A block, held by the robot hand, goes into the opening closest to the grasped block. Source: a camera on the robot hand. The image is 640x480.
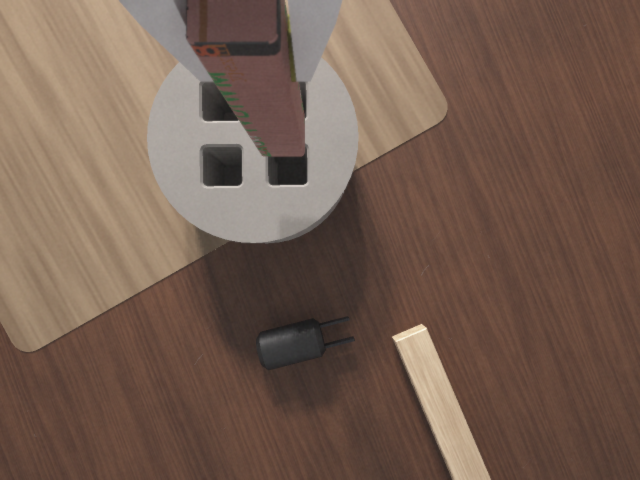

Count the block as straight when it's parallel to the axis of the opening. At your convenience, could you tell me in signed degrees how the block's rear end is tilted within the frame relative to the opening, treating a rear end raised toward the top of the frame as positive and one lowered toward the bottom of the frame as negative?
+2°

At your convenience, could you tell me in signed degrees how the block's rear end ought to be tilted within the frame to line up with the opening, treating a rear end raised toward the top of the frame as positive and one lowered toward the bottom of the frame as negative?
-2°

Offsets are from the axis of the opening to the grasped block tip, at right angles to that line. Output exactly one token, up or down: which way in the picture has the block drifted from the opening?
up

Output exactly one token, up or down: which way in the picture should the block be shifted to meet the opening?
down
